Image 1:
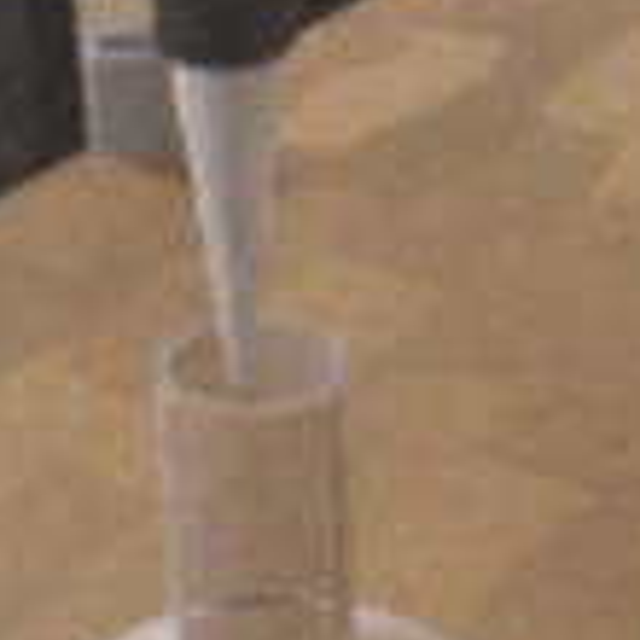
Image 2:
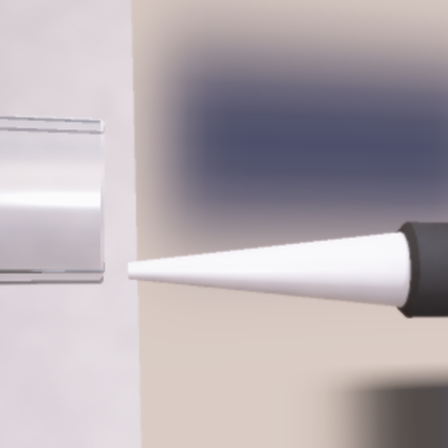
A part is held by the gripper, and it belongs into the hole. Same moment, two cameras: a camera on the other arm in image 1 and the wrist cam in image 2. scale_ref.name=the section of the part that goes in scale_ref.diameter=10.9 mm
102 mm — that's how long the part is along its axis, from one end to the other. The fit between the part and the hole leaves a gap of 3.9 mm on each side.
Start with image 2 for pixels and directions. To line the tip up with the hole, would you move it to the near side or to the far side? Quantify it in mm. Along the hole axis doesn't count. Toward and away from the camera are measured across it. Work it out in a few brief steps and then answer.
Image 2: tip at [128, 270], hole at [103, 202]
Image 1: tip at [243, 381], hole at [252, 362]
Let g be the gap along the axis, d the offset away from image 2's camera, and s the offset downward in image 2
s ≈ 9.1 mm
In image 2 it looks 3.0 mm out along the axis: 1.0 g - 0.01 d = 3.0
In image 1 it looks -1.1 mm across the axis (right is positive): 1.0 d + 0.02 s = -1.1
Solving: g = 3.0 mm, d = -1.3 mm
=> Far side, 1.3 mm
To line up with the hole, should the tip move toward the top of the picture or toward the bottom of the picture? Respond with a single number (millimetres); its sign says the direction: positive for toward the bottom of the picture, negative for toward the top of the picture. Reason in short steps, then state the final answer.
Tip at [128, 270], hole at [103, 202]
Gap along the axis ≈ 3.0 mm
Pushed straight in, it lands at [103, 271]
Its miss has a component of 69.0 px toward the bottom of the picture
Scale that way ≈ 7.57 px/mm
Offset = 69.0 / 7.57 = 9.1 mm
=> -9.1
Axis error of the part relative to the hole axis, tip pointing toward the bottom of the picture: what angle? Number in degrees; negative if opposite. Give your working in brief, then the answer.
Tip at [128, 270]
30 mm back along its center line: [353, 270]
If it were straight, that would be at [353, 269]
The difference has a component of 0.7 px toward the bottom of the picture
At about 6.98 px/mm, that's 0.7 / 6.98 = 0.1 mm
Its back end leans asin(0.1 / 30) = 0° that way
=> 0
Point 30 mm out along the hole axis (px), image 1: [240, 109]
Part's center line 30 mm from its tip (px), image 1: [230, 116]
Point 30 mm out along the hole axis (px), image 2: [331, 205]
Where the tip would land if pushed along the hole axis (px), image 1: [244, 405]
